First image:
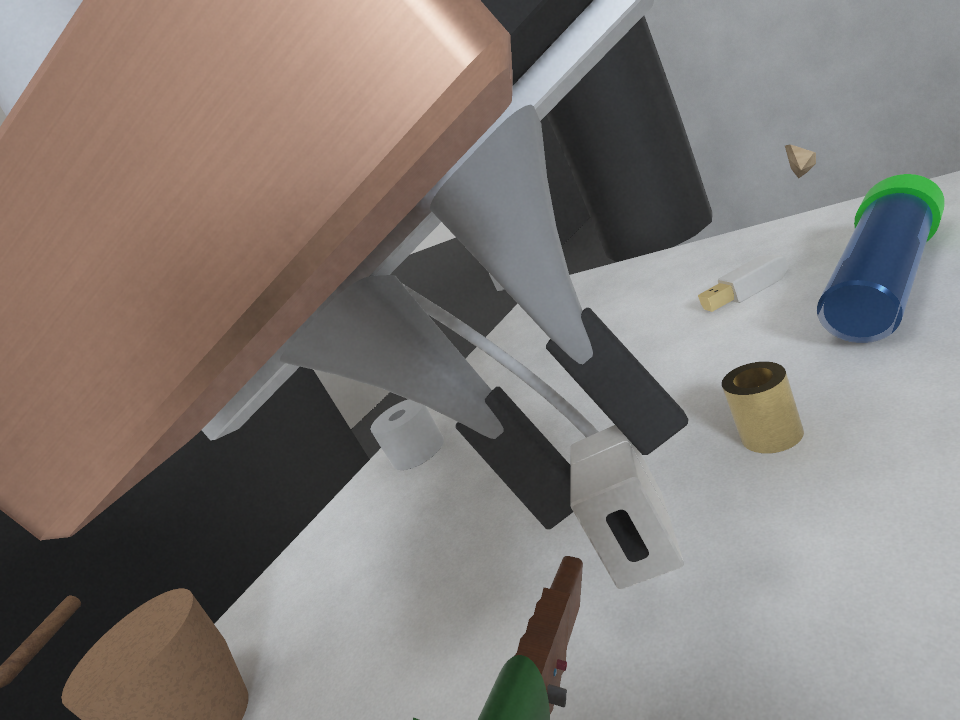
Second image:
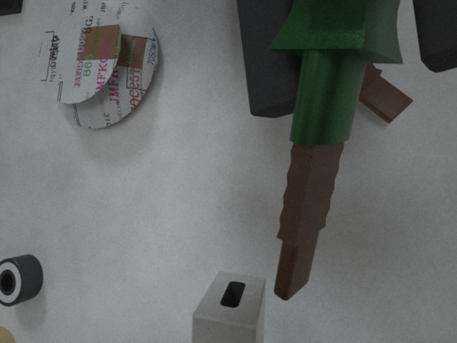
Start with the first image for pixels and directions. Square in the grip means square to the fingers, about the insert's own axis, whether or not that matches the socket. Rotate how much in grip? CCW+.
+2°
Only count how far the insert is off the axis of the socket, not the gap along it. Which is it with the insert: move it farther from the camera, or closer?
Move it closer to the camera, 7.0 mm.
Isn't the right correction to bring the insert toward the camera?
Yes
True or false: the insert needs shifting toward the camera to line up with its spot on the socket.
True
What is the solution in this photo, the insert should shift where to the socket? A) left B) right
B
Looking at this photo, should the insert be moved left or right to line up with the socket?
It should be moved right.
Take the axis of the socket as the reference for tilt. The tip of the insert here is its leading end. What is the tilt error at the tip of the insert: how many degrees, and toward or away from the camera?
8° away from the camera
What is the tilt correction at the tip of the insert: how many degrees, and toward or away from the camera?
8° toward the camera
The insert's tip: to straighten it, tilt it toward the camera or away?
Toward, by 8°.
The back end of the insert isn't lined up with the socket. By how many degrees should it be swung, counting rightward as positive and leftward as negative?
+10°
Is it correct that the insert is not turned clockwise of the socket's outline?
No
